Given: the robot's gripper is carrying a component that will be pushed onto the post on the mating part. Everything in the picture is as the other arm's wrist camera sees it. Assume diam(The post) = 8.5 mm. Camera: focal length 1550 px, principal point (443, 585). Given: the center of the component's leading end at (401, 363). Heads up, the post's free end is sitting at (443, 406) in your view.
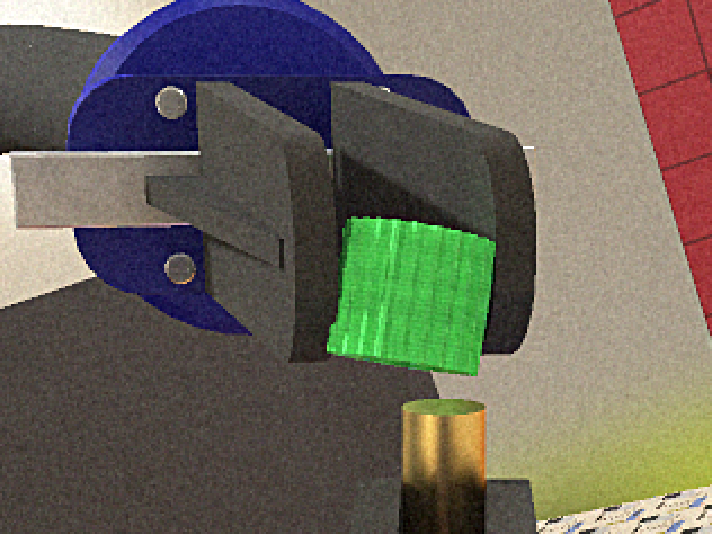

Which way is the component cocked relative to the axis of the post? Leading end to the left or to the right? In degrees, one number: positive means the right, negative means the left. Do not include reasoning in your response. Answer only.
-9.0
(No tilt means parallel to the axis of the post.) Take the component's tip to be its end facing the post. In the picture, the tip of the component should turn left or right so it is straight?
right
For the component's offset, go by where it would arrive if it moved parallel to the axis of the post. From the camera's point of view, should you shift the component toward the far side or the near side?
The near side
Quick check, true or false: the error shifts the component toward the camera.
False
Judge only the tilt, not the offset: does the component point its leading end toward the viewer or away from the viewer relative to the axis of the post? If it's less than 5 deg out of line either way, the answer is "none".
toward
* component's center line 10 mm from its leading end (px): (416, 266)
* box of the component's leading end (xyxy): [331, 352, 471, 375]
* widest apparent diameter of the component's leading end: 141 px
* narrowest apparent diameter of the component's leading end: 6 px
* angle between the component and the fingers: 79.7 deg
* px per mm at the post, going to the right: 9.9
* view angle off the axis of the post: 78.3 deg
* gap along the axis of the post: 3 mm
